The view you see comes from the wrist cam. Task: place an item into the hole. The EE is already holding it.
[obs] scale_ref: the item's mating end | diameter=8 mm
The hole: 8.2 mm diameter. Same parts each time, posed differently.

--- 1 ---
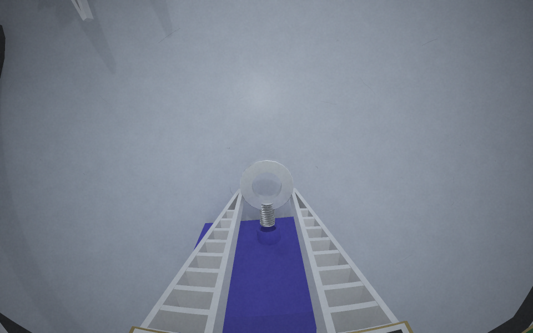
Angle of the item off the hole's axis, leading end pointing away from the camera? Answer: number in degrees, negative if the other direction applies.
0
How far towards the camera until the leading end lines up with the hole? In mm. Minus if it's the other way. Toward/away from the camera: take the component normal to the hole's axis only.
-1.5

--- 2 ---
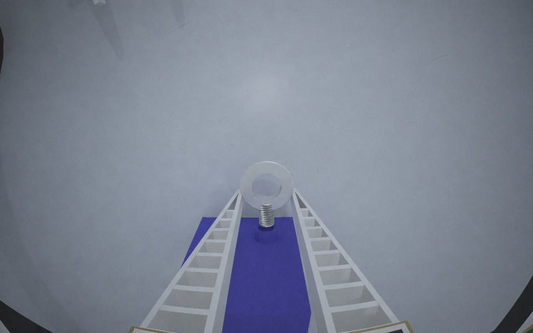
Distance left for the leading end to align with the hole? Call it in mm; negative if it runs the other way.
0.4
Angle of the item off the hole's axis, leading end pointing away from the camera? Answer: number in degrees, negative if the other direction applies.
0
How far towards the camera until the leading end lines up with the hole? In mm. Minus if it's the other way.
-2.8

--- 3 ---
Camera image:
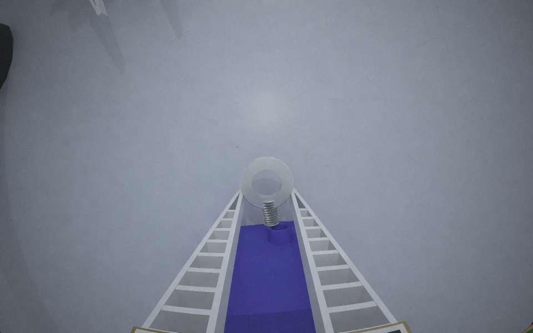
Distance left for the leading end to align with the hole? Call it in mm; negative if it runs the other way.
-3.9
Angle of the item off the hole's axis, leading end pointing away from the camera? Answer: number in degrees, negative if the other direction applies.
0
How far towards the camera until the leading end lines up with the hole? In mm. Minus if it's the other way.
4.1

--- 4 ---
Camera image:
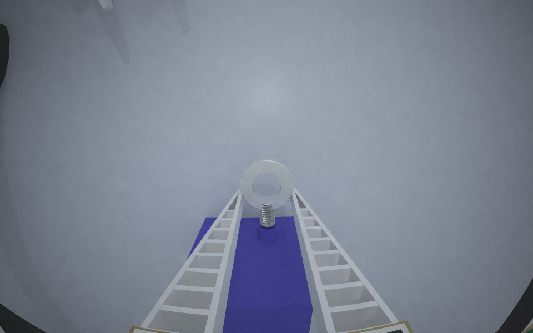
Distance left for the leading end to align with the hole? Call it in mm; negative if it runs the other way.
-0.3
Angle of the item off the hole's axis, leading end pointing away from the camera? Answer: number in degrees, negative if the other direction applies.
0
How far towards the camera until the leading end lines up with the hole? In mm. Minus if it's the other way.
-6.8
